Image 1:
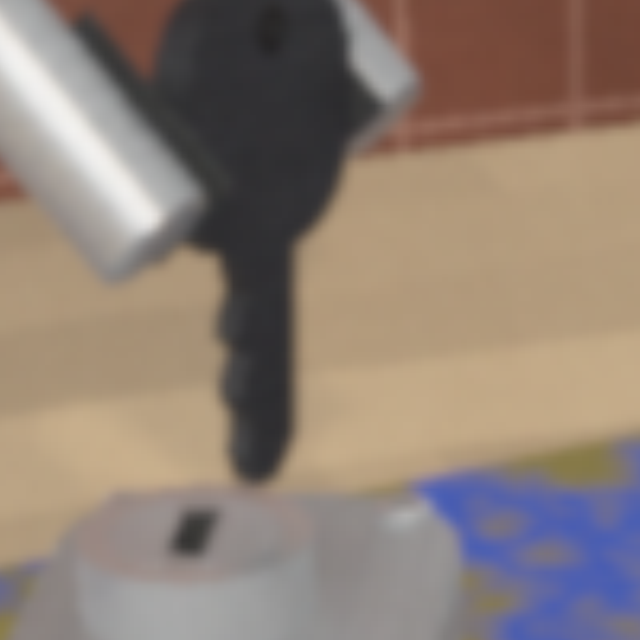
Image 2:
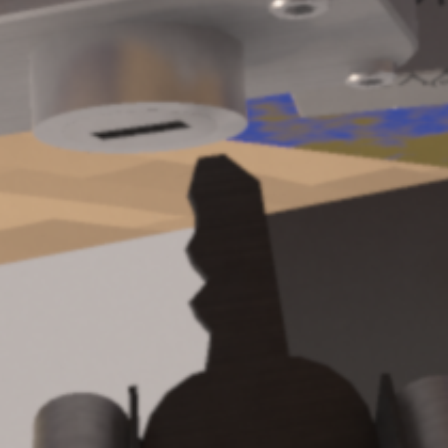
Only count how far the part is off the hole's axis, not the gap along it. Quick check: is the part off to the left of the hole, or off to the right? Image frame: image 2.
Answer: It's off to the right.

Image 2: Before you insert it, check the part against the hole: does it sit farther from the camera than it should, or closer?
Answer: Farther

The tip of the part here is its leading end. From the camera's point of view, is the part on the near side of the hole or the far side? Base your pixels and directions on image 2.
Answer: The far side.

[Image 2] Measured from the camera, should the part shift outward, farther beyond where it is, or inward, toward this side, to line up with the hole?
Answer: Inward

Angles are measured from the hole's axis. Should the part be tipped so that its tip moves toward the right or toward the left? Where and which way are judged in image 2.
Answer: Its tip should move toward the right.
